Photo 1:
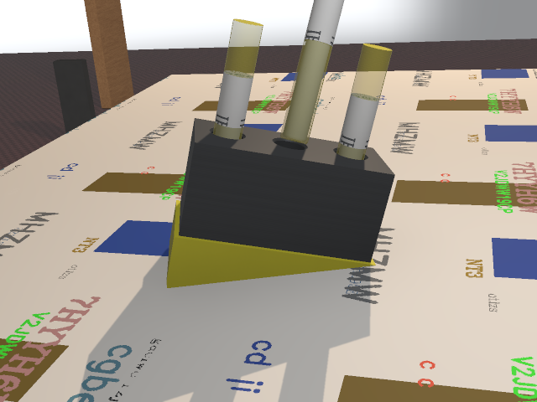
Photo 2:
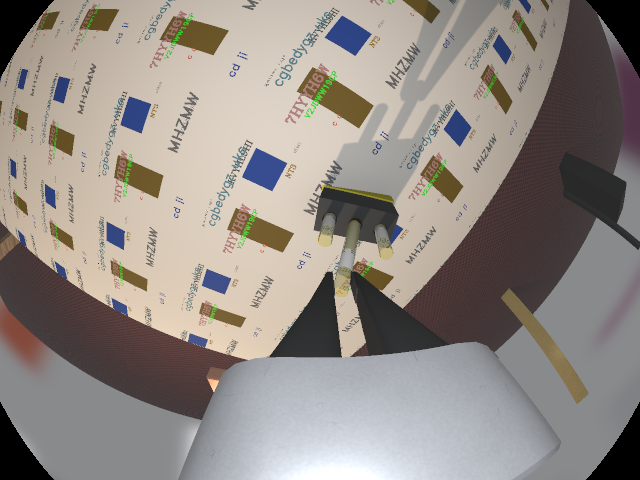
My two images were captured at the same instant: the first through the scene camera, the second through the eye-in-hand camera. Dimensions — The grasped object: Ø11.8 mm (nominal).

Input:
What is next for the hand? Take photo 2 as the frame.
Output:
Tilt the grasped object's back end 9 degrees to the right and 13 degrees toward the viewer, pivoting on its leading end. Shift the grasped object 1 mm to the right and 1 mm away from the viewer. Then slide it straight in.
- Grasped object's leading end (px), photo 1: (293, 141)
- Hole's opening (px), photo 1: (290, 143)
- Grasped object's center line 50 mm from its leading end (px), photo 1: (323, 21)
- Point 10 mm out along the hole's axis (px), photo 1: (295, 120)
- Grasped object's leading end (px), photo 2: (354, 224)
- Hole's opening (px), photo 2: (355, 224)
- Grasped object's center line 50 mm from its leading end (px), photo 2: (346, 261)
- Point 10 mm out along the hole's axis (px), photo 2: (355, 229)
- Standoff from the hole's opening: 2 mm
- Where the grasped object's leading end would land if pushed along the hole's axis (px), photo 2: (354, 223)
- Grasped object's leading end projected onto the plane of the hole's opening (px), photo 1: (292, 144)

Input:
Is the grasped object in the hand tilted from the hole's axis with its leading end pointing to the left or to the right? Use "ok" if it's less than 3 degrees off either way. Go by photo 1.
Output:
ok

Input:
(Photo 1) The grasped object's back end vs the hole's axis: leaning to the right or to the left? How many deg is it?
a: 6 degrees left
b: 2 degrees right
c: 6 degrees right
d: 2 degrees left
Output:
b
